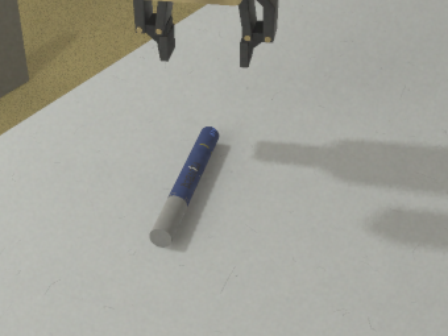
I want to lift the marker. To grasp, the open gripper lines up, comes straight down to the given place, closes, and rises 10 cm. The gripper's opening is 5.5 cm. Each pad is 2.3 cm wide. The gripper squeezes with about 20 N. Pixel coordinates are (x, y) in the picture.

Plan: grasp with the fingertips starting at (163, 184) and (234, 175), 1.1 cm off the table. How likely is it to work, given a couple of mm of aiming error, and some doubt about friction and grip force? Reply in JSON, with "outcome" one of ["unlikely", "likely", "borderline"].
{"outcome": "borderline"}
